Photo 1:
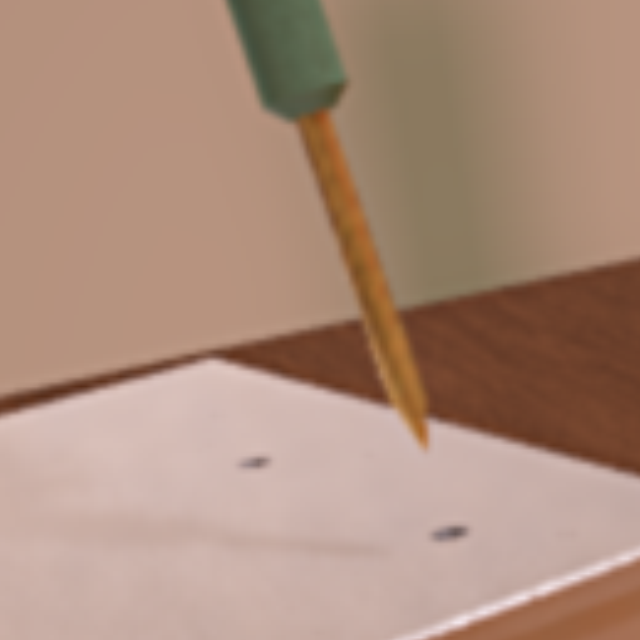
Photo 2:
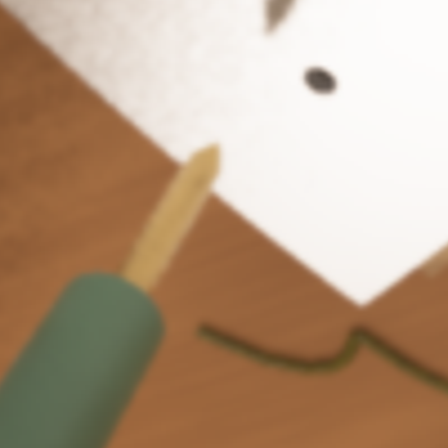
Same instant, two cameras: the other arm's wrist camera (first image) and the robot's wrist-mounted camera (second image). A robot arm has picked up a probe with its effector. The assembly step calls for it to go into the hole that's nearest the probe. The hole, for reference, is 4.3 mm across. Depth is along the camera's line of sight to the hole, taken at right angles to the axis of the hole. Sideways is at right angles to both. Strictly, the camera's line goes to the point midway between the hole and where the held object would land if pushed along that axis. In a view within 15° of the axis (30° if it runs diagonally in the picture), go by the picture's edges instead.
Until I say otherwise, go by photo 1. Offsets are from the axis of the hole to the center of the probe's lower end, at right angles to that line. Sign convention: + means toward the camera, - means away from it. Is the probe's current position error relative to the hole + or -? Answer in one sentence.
The error is +.

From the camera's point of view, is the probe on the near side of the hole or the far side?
The near side.

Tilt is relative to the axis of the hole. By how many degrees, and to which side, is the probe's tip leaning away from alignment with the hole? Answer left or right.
9 degrees, right

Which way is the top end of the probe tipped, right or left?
It's tipped left.

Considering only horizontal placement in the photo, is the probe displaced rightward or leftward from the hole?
It's displaced leftward.

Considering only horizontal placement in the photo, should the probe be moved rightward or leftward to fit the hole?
It should be moved rightward.

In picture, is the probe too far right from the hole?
No

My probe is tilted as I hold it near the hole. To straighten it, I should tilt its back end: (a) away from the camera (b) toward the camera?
b

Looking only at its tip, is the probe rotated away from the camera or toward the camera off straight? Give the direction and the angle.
Toward the camera, 9°
